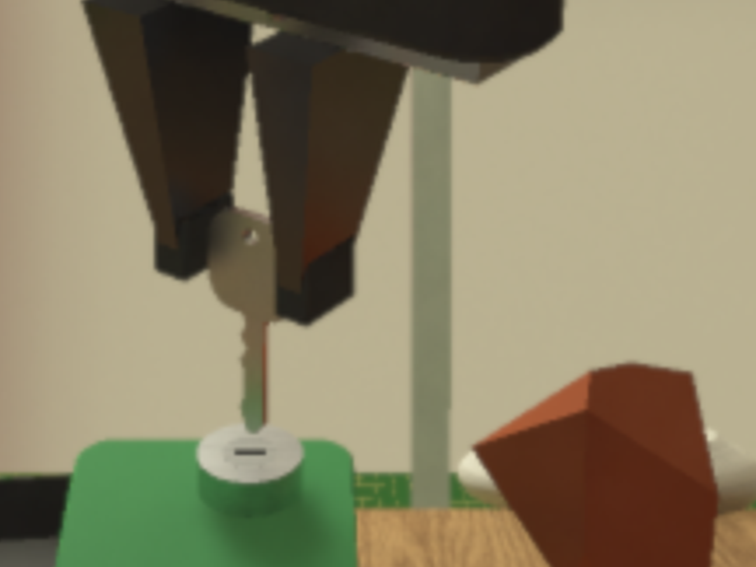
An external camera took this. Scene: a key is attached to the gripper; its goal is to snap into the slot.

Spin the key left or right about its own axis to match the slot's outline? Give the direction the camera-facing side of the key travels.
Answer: right

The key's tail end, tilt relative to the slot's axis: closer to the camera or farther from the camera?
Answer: farther

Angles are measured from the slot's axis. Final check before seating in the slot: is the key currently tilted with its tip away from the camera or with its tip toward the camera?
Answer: It is tilted with its tip 2.5° toward the camera.

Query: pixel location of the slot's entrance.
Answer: (250, 452)

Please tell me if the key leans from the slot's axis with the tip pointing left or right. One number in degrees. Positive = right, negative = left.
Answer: -0.1

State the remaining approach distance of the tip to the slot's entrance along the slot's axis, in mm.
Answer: 6 mm

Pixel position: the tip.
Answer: (253, 431)

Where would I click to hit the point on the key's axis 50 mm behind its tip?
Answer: (254, 237)

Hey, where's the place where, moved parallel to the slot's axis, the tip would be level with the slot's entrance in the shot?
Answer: (253, 452)

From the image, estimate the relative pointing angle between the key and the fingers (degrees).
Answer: 2.4°
